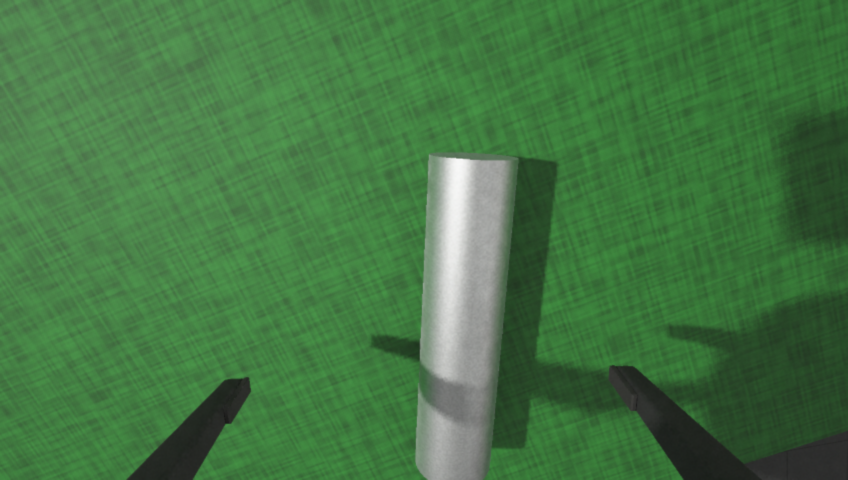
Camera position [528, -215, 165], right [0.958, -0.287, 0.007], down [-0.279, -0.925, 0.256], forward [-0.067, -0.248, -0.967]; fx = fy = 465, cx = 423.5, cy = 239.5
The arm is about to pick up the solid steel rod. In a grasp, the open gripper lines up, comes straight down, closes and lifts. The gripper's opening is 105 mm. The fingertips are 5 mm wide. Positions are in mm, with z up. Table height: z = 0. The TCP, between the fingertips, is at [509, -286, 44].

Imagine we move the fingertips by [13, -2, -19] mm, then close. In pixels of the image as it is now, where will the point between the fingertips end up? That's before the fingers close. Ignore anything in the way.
[468, 340]

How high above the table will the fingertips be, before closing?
25 mm

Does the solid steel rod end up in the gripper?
No.

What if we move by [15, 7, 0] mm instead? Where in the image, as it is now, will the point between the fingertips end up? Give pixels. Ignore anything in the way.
[472, 345]

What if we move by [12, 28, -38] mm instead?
[436, 243]

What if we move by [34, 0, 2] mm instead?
[544, 350]

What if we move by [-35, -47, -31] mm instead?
[376, 459]
